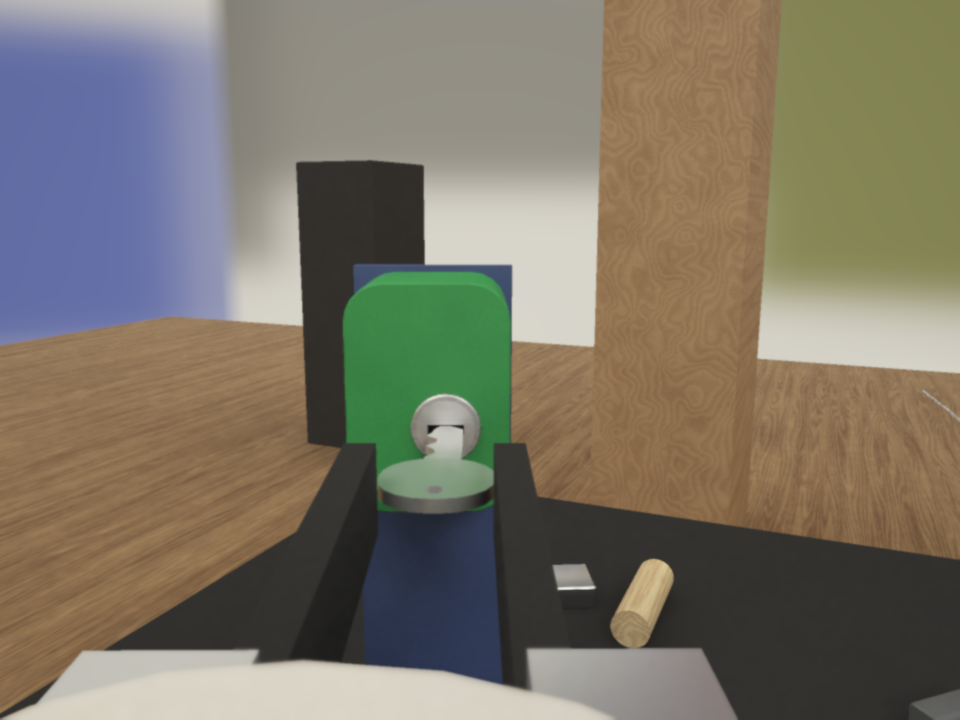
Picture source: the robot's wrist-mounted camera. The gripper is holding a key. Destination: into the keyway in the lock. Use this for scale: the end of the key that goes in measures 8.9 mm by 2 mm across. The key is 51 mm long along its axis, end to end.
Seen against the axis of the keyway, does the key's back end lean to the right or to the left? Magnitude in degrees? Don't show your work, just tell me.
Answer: 0°
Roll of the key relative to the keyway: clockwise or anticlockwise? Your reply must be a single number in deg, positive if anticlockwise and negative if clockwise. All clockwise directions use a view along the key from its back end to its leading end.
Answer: 0
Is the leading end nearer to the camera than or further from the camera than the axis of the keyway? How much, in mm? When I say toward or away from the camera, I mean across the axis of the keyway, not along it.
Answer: 0 mm
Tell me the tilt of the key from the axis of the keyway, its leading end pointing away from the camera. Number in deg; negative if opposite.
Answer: 0
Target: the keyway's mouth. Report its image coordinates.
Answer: (445, 429)
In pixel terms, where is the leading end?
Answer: (445, 429)
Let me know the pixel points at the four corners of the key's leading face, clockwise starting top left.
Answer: (440, 426), (450, 426), (451, 433), (440, 433)
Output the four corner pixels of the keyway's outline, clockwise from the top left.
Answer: (427, 424), (464, 424), (464, 433), (427, 433)
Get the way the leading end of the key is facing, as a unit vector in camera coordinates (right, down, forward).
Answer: [0.00, -0.20, 0.98]
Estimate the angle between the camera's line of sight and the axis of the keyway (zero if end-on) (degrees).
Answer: 16
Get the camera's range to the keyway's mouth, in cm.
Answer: 20.4 cm
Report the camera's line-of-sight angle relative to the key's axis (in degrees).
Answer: 17
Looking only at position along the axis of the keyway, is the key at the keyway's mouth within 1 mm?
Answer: Yes
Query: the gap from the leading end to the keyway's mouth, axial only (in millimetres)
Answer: 0
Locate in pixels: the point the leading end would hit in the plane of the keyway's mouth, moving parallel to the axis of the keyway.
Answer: (445, 429)
